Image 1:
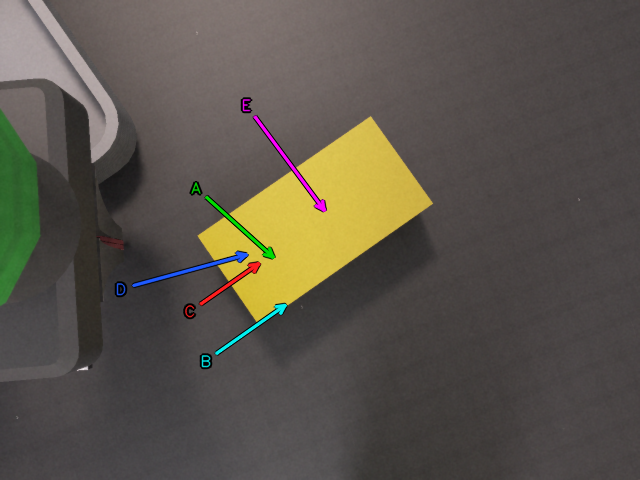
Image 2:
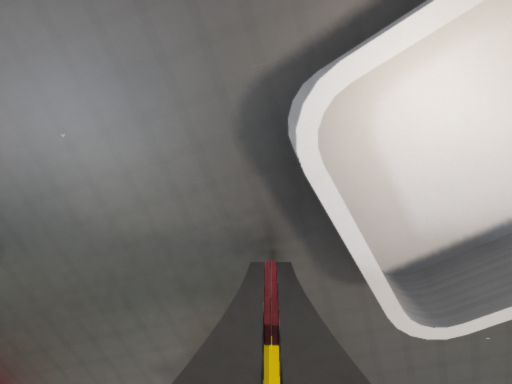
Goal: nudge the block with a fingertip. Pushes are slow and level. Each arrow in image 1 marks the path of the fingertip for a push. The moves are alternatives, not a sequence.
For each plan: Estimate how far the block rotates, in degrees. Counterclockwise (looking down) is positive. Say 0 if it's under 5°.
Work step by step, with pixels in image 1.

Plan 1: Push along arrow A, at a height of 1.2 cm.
Center of mass: (315, 223)
Path: (206, 197) to (272, 256)
Looking along the push, its line passes 2.7 cm right of the center of mass.
Pushing on the right turns it counterclockwise.
Answer: 33

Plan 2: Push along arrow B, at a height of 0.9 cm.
Center of mass: (315, 223)
Path: (216, 353) to (285, 305)
Looking along the push, its line passes 2.5 cm right of the center of mass.
Pushing on the right turns it counterclockwise.
Answer: 8
